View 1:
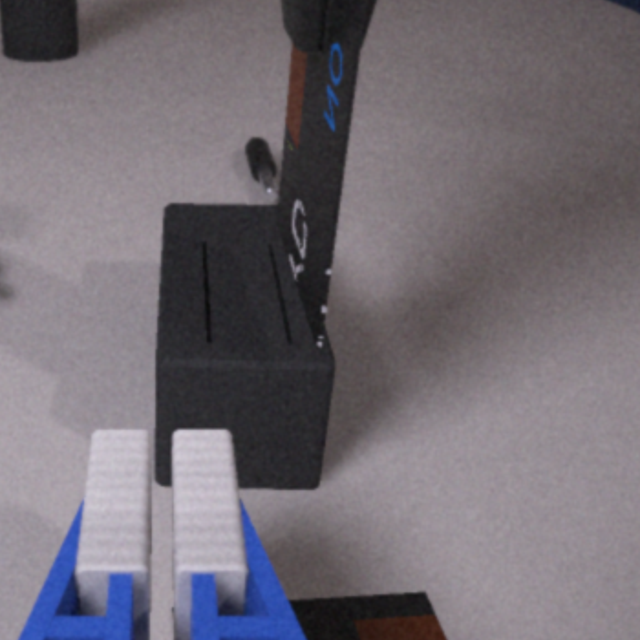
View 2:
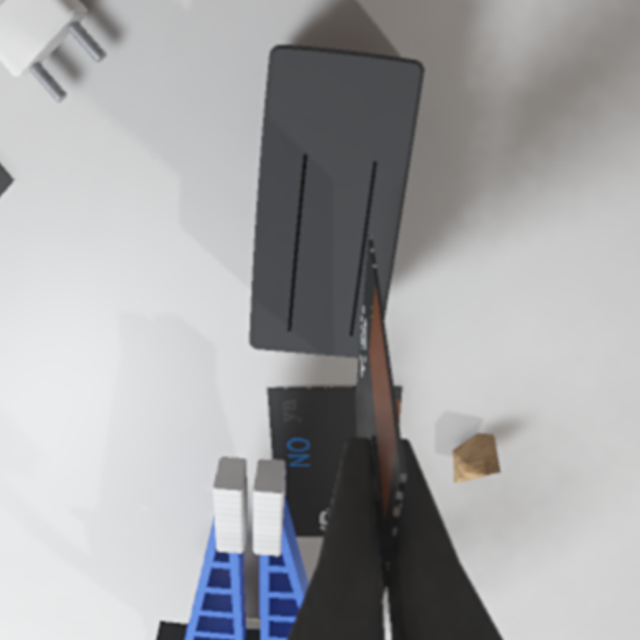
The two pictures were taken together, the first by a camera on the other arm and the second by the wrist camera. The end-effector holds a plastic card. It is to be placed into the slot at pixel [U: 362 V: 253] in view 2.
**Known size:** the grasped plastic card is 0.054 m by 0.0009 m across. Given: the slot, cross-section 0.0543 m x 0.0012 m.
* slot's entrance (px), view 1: [278, 288]
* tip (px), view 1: [296, 280]
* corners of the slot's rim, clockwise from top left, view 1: [267, 244], [271, 244], [292, 342], [287, 342]
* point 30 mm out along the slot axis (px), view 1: [288, 180]
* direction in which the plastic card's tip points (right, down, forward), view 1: [0.00, 0.83, 0.55]
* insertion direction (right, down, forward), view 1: [-0.01, 0.88, 0.48]
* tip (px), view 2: [362, 323]
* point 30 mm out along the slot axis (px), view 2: [370, 295]
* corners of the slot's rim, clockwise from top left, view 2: [372, 164], [377, 165], [353, 333], [349, 333]
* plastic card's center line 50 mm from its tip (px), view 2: [372, 443]
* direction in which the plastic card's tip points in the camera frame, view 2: [-0.03, -0.59, 0.81]
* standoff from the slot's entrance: 11.5 mm
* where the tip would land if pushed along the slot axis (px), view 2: [360, 306]
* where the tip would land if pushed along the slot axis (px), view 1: [292, 321]

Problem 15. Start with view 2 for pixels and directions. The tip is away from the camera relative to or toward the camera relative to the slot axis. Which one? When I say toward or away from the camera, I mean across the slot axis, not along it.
away

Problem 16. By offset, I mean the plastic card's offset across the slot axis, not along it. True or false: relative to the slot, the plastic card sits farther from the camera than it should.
True

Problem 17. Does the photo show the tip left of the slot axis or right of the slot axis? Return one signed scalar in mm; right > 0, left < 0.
-3.1

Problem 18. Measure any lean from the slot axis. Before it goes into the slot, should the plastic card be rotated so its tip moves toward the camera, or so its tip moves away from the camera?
It should be rotated so its tip moves away from the camera.

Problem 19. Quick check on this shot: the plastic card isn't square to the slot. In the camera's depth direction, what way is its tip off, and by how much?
Toward the camera, 4°

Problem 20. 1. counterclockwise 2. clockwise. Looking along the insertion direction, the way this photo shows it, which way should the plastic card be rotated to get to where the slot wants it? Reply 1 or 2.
2

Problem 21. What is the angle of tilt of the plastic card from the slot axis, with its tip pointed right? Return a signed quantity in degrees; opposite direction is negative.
+2
